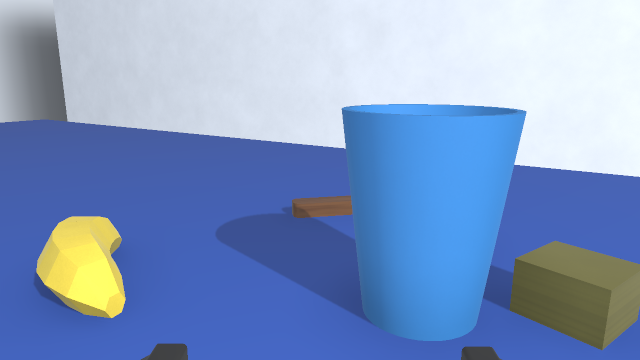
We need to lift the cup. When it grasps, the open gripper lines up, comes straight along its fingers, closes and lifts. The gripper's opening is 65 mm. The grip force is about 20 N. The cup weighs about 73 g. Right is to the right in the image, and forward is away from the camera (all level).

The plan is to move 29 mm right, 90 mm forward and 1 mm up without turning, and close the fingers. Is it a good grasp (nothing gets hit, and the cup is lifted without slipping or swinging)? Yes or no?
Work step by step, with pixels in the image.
Open fingertips: [314, 229] and [463, 230]
Their height above the table: 49 mm
Way in: a finger hits the cup at [473, 232].
Answer: No
